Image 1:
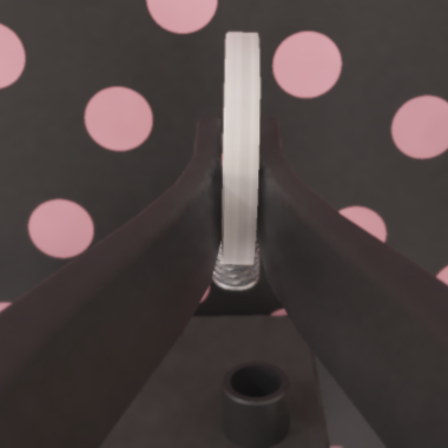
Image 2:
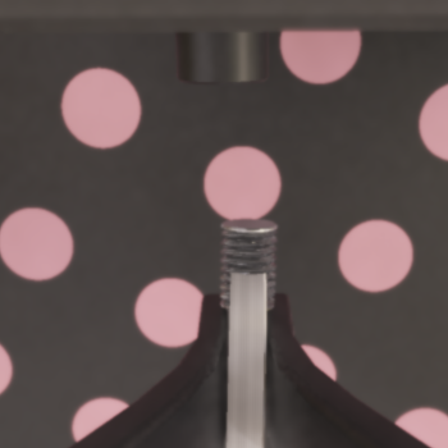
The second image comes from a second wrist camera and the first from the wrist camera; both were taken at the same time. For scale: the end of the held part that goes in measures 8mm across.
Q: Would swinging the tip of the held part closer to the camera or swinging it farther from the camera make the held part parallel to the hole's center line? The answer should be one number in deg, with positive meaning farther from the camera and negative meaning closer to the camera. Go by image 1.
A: -4

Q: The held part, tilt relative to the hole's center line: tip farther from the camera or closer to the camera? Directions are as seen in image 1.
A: Farther

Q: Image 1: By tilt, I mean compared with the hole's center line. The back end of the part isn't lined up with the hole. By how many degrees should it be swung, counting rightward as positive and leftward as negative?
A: -2°

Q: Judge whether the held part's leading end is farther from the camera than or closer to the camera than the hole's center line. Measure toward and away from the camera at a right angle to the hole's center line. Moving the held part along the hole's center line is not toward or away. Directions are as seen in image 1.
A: Farther

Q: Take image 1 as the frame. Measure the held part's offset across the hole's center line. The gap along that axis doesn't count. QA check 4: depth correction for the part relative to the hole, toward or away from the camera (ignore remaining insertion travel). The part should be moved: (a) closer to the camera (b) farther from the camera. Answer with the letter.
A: a
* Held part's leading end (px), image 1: (235, 277)
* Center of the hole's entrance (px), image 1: (255, 381)
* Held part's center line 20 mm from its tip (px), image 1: (238, 170)
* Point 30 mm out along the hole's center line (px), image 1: (255, 225)
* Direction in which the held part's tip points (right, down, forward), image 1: [-0.03, 0.92, 0.40]
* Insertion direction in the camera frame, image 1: [0.01, 0.94, 0.34]
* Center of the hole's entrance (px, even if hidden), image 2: (223, 80)
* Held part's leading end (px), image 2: (249, 223)
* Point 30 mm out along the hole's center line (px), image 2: (227, 296)
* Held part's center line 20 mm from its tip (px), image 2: (245, 358)
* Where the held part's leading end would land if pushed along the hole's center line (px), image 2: (248, 78)
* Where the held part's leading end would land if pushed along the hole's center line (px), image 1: (236, 376)
